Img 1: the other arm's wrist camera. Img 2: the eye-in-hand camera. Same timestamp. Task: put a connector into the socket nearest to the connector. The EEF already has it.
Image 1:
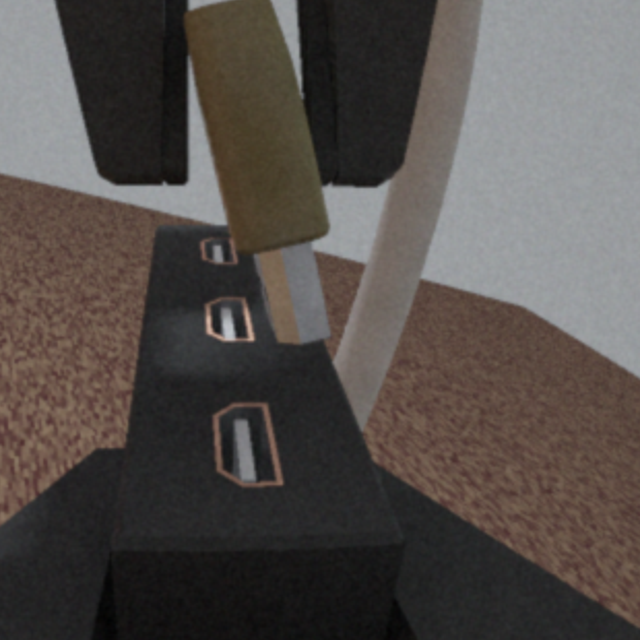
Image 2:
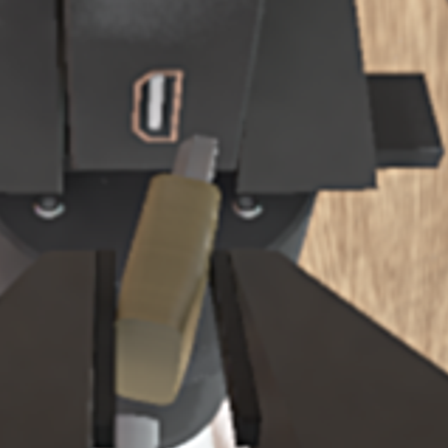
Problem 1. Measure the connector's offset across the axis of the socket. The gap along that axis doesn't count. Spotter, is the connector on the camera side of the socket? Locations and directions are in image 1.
No
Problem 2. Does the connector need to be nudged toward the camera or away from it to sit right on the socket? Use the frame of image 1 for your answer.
Toward it
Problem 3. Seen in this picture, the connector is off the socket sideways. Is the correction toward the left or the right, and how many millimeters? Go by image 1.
Toward the left, 4 mm
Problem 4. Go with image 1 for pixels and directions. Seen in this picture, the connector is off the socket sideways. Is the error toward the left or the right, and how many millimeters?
Toward the right, 4 mm
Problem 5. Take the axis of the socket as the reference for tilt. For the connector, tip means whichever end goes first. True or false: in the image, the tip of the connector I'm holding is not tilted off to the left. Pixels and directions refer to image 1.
True
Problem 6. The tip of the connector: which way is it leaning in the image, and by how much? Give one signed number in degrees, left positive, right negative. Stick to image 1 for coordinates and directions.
-15°
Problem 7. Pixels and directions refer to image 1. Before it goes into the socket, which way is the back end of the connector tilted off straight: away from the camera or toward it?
The back end is tilted 7° away from the camera.
